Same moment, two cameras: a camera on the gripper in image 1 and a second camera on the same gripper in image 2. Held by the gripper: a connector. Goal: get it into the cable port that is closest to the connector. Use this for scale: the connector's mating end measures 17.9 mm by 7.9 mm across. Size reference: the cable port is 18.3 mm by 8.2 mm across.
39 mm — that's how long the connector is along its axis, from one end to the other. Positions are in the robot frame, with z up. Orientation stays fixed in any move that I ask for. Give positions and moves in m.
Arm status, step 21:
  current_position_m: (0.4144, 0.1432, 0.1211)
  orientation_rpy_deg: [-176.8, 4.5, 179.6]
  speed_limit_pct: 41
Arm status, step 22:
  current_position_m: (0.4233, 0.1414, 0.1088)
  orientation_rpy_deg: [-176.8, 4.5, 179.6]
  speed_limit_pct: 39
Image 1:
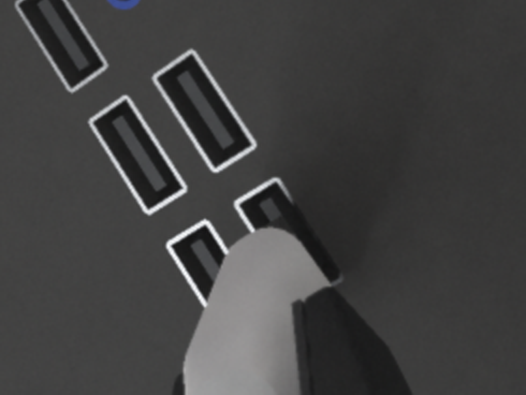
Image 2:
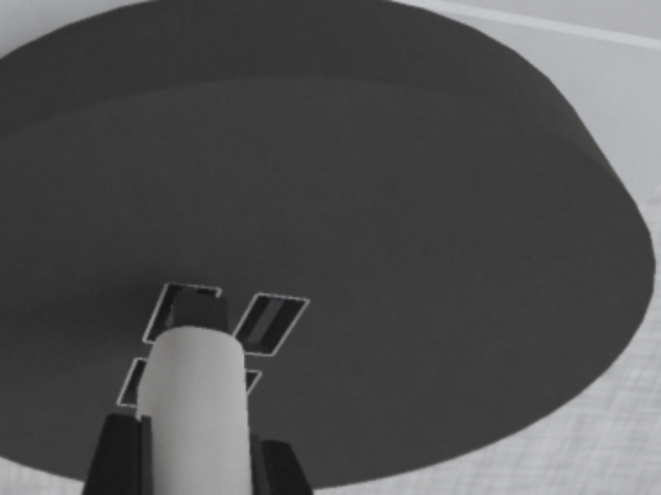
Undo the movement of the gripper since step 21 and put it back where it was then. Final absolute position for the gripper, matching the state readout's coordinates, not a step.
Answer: (0.4144, 0.1432, 0.1211)

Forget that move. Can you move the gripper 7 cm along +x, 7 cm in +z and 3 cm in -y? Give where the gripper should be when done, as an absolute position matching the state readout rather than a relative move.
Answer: (0.4933, 0.1114, 0.1788)
